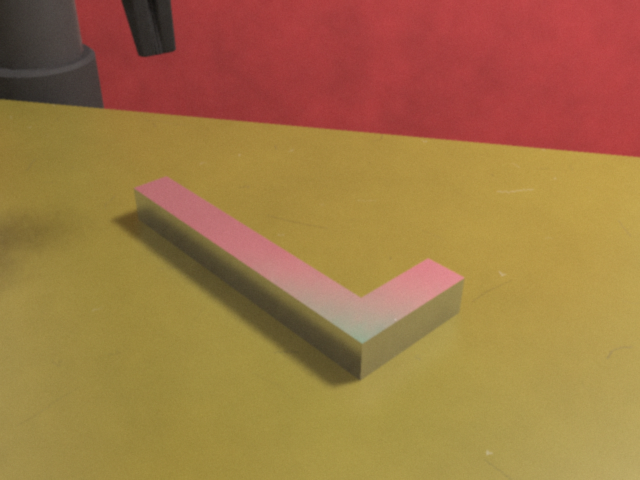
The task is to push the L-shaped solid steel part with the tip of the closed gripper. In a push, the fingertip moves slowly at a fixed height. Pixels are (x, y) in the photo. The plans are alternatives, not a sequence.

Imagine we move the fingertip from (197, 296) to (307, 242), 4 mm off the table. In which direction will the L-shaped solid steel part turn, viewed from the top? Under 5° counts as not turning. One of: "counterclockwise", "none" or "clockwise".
clockwise

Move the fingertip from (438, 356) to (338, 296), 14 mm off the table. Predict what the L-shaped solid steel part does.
It slides along with almost no turn.

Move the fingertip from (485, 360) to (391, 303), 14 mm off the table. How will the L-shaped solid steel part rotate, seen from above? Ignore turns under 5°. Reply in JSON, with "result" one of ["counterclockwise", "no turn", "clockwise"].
{"result": "no turn"}

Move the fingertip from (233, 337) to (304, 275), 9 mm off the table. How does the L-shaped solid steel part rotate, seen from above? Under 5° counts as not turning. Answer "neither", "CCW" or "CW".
CCW

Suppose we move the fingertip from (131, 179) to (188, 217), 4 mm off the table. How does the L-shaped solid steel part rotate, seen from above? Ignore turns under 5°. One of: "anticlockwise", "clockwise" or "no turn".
no turn

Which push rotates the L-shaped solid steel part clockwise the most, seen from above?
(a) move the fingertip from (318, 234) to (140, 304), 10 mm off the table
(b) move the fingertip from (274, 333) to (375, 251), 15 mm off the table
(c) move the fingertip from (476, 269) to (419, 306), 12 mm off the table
(c)
